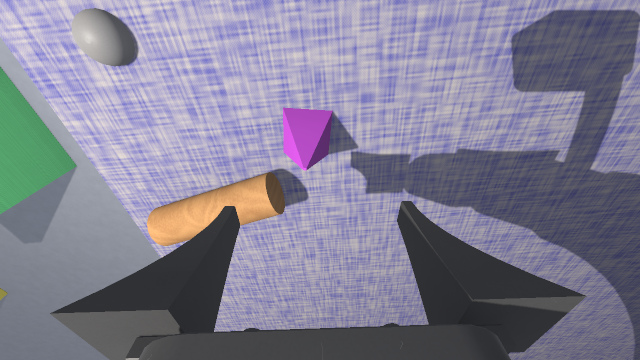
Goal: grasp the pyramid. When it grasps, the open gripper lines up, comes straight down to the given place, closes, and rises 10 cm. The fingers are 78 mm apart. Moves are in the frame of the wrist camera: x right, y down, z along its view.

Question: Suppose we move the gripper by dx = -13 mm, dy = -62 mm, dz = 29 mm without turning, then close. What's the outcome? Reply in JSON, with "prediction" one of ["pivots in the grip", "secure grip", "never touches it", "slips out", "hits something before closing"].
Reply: {"prediction": "never touches it"}

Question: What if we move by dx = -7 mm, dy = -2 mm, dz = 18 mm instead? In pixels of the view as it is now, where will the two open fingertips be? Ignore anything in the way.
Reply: (235, 206) and (375, 202)

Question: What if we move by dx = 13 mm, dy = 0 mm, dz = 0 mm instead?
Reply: (264, 215) and (425, 210)
